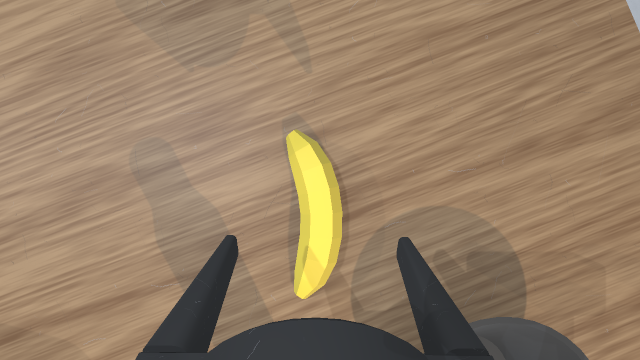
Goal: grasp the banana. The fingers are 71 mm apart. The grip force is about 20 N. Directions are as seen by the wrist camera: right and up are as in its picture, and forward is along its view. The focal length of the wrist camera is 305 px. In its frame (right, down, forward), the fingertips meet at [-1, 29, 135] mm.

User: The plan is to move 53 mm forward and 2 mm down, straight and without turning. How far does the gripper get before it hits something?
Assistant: All the way
